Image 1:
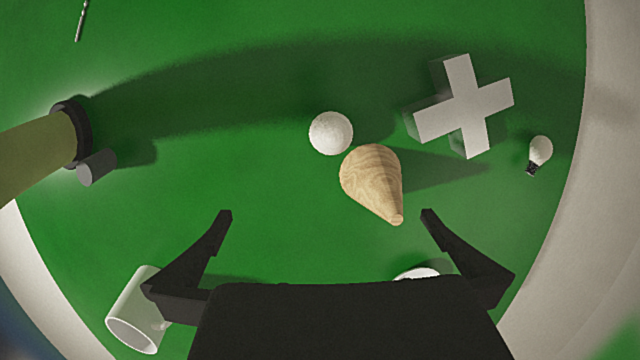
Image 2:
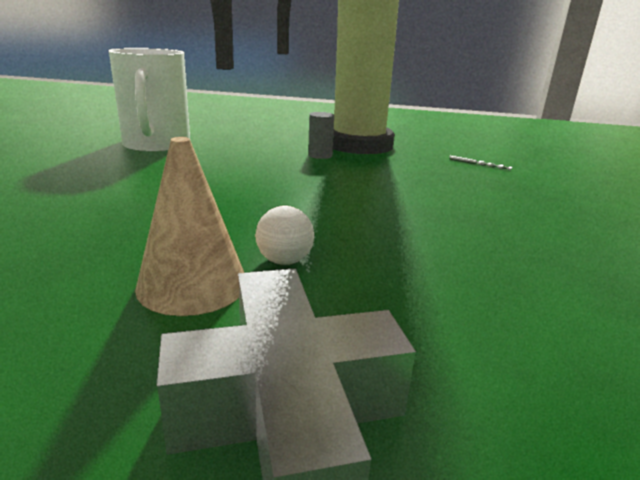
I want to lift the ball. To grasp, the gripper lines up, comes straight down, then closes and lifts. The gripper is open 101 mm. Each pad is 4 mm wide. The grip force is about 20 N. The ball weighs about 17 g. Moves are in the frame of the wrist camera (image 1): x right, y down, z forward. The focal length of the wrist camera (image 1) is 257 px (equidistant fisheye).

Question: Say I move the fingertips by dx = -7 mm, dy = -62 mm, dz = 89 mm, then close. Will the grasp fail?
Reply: No.

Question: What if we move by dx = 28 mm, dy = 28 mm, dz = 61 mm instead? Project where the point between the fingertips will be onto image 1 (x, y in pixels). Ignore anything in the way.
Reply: (362, 240)

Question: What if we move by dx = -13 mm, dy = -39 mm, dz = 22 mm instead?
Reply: (306, 146)
